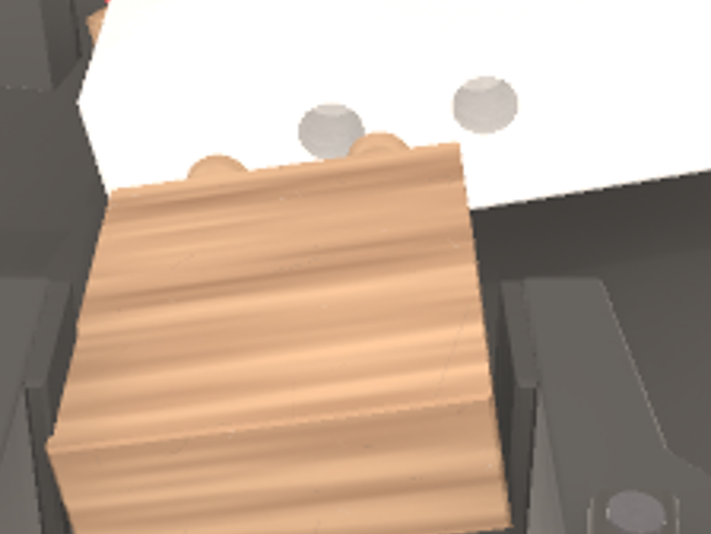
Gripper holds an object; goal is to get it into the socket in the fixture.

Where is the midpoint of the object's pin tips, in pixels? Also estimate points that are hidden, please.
[299, 168]
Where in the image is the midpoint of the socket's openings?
[407, 118]
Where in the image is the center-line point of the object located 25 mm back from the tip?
[292, 287]
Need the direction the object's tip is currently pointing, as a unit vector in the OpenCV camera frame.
[0.00, -0.46, 0.89]
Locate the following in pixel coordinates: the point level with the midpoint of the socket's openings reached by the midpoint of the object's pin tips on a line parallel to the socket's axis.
[300, 131]
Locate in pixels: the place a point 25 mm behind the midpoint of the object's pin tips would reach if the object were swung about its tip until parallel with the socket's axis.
[293, 287]
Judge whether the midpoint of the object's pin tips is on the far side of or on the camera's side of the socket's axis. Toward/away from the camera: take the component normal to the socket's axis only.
Far side
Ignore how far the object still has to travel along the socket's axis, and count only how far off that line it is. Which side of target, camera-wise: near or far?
Far.
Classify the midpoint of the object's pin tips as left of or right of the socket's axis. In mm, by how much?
14 mm left
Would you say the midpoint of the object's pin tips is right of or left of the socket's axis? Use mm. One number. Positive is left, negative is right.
14
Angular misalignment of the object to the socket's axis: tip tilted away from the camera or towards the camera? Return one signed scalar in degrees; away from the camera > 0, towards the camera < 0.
0
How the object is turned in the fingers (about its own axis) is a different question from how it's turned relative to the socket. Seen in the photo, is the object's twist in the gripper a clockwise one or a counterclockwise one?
It's a counterclockwise twist.
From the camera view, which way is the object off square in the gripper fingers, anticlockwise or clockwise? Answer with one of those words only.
anticlockwise
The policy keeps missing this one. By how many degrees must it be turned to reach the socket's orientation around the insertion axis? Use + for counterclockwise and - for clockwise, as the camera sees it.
2°
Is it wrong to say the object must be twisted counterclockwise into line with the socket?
No
